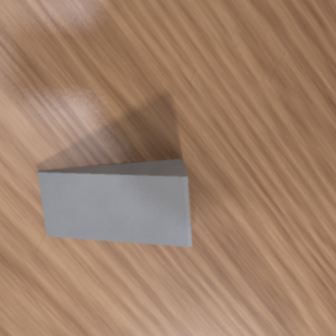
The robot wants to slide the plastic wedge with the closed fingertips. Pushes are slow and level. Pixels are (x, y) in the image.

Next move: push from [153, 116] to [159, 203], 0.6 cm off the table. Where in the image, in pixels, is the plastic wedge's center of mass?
[133, 202]

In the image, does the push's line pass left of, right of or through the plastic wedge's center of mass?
Right of it

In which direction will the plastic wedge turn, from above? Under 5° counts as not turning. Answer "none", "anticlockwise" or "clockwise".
clockwise
